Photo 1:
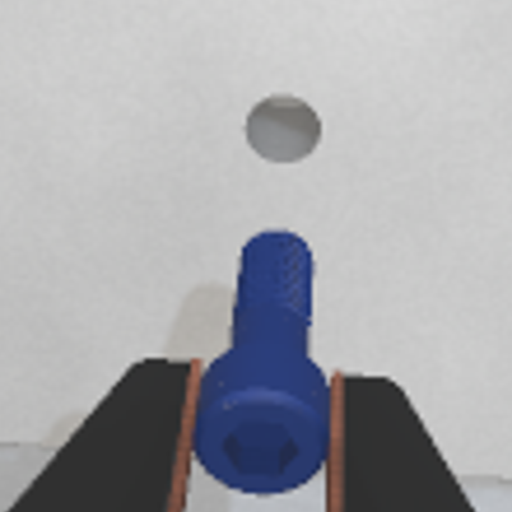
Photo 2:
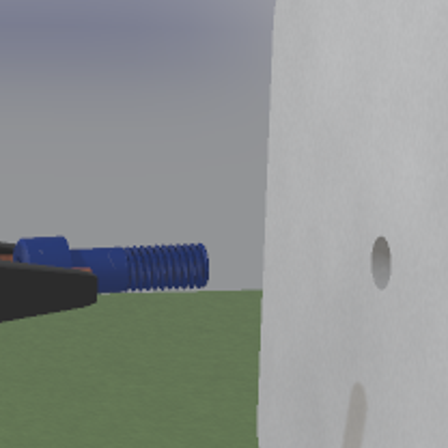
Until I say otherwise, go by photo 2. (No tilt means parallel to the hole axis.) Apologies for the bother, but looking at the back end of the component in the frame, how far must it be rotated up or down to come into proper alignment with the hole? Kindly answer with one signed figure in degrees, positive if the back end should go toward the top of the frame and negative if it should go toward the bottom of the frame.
+2.8°
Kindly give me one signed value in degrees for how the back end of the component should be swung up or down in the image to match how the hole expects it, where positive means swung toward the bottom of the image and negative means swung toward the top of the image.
-2.8°
